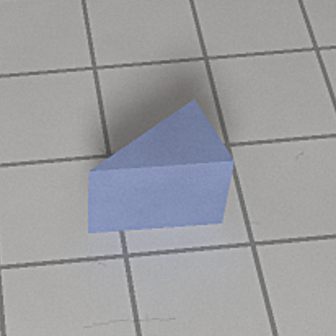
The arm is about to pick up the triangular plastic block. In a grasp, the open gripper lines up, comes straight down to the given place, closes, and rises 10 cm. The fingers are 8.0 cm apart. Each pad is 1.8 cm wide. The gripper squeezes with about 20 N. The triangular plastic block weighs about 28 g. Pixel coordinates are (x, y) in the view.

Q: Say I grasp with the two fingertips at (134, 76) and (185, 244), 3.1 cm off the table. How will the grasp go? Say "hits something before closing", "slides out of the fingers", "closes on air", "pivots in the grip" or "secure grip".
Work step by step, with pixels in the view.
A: Way in: clear.
The fingers overlap it by 0.8 cm from their tips.
Width at the pads: 2.4 cm
Once gripped, the pads press on it about 20° from head-on.
Weight: about 28 g
Center of mass: (169, 175), 0.4 cm horizontally from the middle of where it's gripped
The pads can hold that.
Answer: secure grip
